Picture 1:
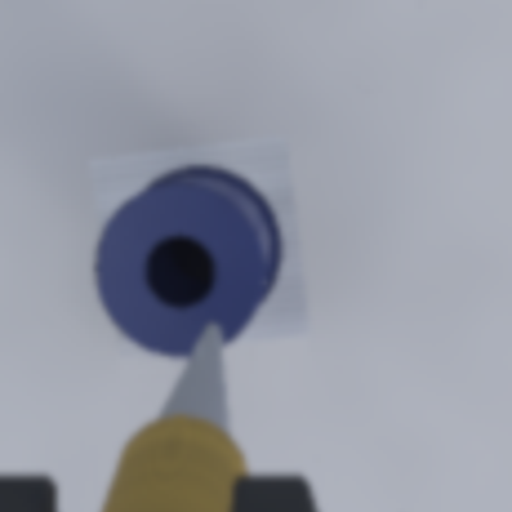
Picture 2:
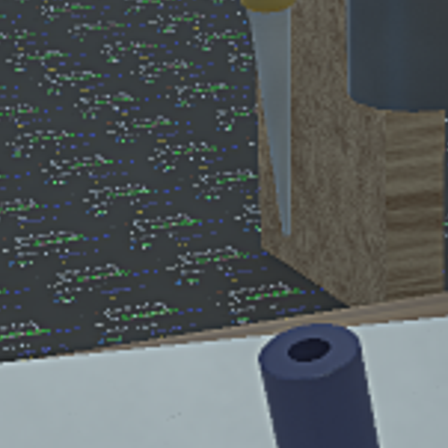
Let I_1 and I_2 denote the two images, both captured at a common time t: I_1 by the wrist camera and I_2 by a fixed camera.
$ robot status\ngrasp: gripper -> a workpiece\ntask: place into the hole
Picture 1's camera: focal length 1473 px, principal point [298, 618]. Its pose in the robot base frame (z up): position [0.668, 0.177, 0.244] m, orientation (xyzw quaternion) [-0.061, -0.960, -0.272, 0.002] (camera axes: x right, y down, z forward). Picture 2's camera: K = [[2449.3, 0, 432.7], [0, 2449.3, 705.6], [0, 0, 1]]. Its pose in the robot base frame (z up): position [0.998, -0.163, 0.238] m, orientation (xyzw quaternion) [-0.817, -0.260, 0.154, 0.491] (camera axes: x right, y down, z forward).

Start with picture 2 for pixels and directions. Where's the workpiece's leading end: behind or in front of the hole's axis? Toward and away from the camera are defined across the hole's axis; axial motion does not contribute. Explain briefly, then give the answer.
Tip at [287, 234], hole at [309, 350]
Gap along the axis ≈ 24.7 mm
Pushed straight in, it lands at [306, 332]
Its miss has a component of 17.3 px away from the viewer
Scale that way ≈ 2.34 px/mm
Offset = 17.3 / 2.34 = 7.4 mm
Answer: behind
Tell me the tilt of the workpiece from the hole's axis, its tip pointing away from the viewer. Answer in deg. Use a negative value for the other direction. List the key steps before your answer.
If it were straight, the workpiece would be seen about 62° from end-on
It's seen about 67° from end-on
Its back end leans 67 - 62 = 5° away from the viewer, so its tip points toward the viewer
Answer: -5
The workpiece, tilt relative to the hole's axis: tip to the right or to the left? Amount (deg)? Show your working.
Tip at [287, 234]
30 mm back along its center line: [276, 99]
If it were straight, that would be at [261, 105]
The difference has a component of 15.9 px to the right
At about 4.83 px/mm, that's 15.9 / 4.83 = 3.3 mm
Its back end leans asin(3.3 / 30) = 6° that way, so its tip points to the left
Answer: 6° left
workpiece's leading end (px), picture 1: [213, 331]
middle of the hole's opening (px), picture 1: [180, 272]
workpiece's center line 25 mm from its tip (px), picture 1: [200, 392]
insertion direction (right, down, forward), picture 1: [-0.01, -0.30, 0.95]
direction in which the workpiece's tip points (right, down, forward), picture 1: [0.00, -0.43, 0.90]
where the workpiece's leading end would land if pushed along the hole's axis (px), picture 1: [222, 310]
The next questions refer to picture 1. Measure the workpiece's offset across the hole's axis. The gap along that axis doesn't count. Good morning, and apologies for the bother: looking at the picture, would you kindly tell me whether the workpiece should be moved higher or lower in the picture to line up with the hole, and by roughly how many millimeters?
Higher, by 5.0 mm
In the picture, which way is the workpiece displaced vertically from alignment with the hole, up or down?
Down
